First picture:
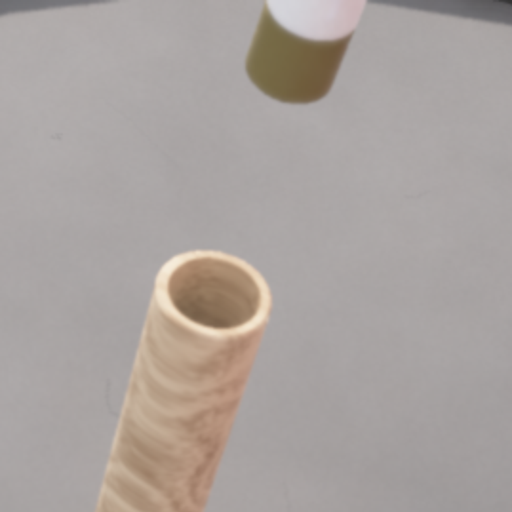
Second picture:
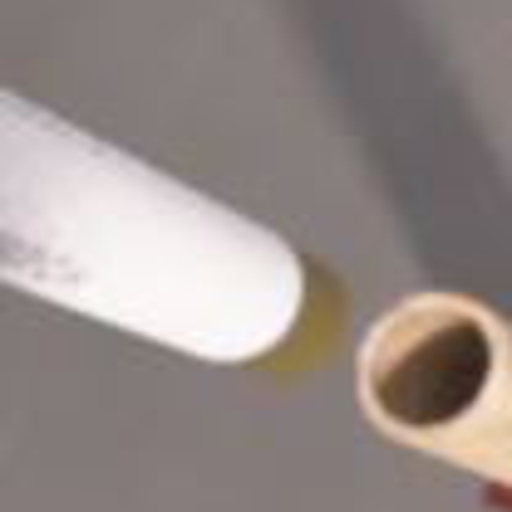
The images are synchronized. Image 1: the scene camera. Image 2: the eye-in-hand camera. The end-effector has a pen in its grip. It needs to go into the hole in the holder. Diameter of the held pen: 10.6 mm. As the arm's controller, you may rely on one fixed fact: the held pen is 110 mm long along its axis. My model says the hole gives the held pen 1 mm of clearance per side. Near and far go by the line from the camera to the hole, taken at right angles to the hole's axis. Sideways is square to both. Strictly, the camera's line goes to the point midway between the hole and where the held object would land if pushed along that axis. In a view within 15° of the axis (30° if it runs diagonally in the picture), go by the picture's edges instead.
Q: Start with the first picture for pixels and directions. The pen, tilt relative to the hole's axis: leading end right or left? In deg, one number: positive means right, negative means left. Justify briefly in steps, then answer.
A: Leading end at (286, 77)
10 mm back along its center line: (310, 14)
If it were straight, that would be at (306, 12)
The difference has a component of 4.2 px right
At about 8.81 px/mm, that's 4.2 / 8.81 = 0.5 mm
Its tail end leans asin(0.5 / 10) = 3° that way, so its leading end points left
Answer: -3
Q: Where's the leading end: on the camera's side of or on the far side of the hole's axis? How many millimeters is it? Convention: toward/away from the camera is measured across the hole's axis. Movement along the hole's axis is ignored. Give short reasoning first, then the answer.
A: The first picture: leading end at (286, 77), hole at (214, 292)
The second picture: leading end at (290, 318), hole at (430, 365)
Let g be the gap along the axis, d the offset away from the first picture's camera, and s the offset to the right in the first picture
s ≈ 0.9 mm
In the first picture it looks 26.6 mm out along the axis: 0.68 g + 0.73 d = 26.6
In the second picture it looks 12.1 mm out along the axis: 0.33 g - 0.51 d + 0.79 s = 12.1
Solving: g = 37.2 mm, d = 1.8 mm
Answer: Far side, 1.8 mm
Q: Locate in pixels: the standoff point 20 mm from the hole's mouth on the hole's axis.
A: (246, 186)
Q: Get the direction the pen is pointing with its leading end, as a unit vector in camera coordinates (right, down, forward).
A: [-0.15, 0.58, 0.80]
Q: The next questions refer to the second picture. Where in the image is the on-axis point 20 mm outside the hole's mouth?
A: (366, 331)
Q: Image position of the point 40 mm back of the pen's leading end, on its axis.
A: (48, 208)
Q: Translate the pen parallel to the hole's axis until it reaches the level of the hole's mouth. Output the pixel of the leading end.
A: (421, 384)
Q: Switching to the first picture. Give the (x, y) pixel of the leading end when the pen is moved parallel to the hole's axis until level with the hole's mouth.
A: (223, 285)
